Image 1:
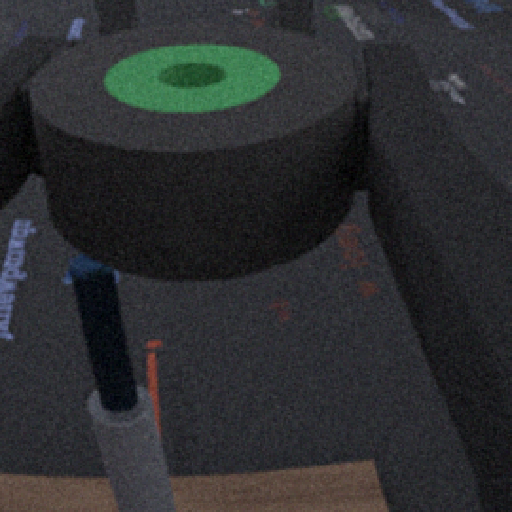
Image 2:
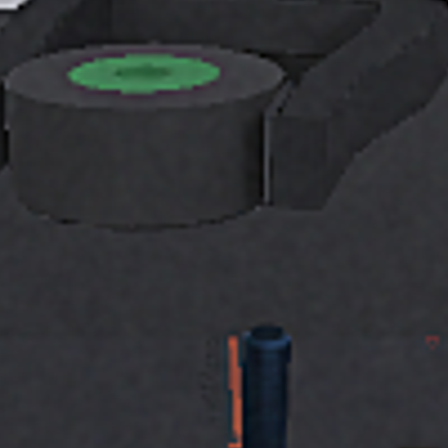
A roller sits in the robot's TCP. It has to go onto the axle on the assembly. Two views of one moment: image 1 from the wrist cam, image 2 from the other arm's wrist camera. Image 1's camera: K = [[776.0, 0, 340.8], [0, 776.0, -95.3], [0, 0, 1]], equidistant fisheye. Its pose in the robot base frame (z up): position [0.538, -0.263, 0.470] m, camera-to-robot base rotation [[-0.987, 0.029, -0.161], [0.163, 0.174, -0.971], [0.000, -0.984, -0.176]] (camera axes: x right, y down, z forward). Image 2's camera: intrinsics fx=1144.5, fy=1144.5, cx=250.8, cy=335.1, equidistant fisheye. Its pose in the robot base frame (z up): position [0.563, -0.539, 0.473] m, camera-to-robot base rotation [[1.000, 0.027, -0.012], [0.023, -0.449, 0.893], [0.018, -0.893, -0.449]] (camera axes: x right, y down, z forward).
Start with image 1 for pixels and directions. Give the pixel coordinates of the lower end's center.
[200, 192]
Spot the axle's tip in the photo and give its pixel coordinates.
[90, 261]
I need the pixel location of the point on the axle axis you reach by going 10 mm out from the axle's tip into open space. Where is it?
[82, 213]
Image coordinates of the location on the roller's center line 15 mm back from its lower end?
[193, 100]
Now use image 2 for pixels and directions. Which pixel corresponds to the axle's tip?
[267, 332]
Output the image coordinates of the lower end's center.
[145, 183]
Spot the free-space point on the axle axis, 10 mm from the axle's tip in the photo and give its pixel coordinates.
[268, 276]
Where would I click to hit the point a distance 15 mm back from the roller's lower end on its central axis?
[144, 95]
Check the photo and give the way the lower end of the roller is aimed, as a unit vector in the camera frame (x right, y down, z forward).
[-0.02, 0.89, 0.45]
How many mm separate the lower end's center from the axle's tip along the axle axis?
20.8 mm
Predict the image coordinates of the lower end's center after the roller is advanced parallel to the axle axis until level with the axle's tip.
[147, 297]
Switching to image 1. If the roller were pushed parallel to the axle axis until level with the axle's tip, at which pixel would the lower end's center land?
[211, 302]
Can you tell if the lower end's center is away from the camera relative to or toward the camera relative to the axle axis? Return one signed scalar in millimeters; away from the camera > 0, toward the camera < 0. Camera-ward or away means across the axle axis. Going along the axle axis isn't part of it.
-15.0
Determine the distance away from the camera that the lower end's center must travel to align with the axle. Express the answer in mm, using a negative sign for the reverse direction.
15.0
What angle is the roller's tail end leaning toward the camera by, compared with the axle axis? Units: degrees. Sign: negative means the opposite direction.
0
